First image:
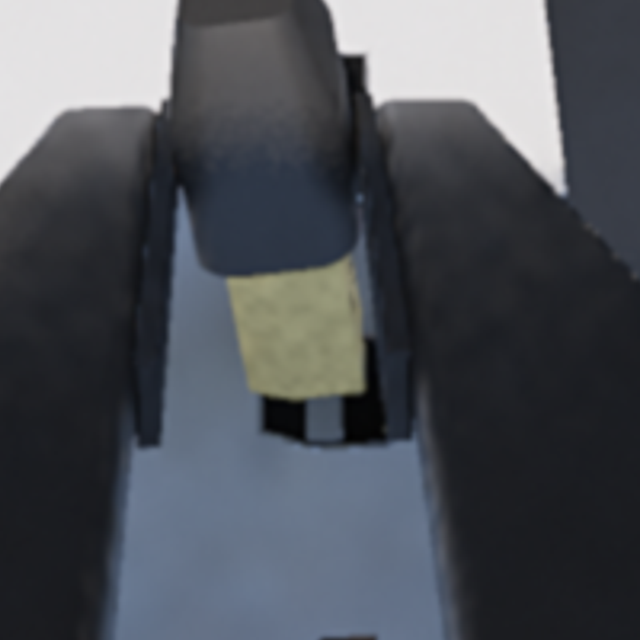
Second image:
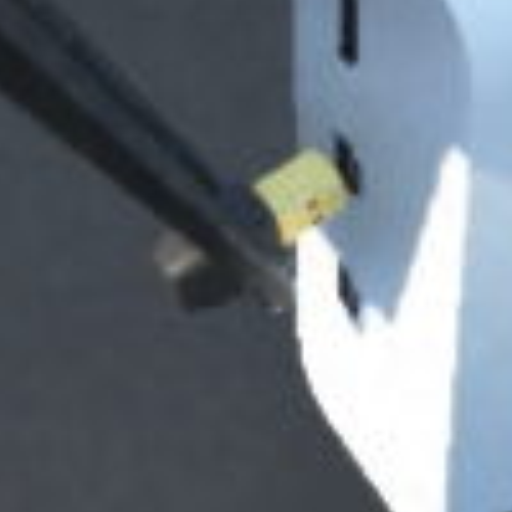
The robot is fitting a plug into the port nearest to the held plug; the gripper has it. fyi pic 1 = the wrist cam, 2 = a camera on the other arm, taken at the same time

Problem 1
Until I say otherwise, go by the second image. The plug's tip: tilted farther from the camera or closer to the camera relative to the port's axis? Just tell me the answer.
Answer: closer

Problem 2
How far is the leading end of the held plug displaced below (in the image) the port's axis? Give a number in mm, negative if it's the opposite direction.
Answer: 1.0

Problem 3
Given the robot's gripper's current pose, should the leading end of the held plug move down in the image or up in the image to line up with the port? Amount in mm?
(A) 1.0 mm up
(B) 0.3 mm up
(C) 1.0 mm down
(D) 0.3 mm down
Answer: A

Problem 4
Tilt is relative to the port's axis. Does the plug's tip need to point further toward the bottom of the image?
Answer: Yes

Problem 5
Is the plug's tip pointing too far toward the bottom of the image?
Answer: No

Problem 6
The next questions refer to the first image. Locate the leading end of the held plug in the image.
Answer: [306, 359]

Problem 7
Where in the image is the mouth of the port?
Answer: [323, 391]

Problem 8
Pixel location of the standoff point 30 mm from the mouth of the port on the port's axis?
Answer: [309, 74]

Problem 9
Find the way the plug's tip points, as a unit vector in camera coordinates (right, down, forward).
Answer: [0.14, 0.84, 0.52]

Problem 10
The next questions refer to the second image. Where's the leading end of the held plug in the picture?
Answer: [332, 178]

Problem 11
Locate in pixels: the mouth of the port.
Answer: [347, 166]

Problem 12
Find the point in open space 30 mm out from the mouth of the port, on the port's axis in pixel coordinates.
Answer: [160, 230]

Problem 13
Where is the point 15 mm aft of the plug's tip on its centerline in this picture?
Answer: [249, 232]

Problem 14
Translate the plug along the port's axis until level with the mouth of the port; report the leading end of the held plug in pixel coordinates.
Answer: [350, 172]

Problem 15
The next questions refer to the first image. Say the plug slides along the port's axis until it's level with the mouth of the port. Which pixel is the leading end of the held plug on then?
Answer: [308, 387]

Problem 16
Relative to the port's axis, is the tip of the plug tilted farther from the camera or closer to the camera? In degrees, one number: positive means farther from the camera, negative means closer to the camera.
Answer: -12.4

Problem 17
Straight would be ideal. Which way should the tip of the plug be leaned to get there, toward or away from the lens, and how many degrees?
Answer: Away from the lens, 12.4°
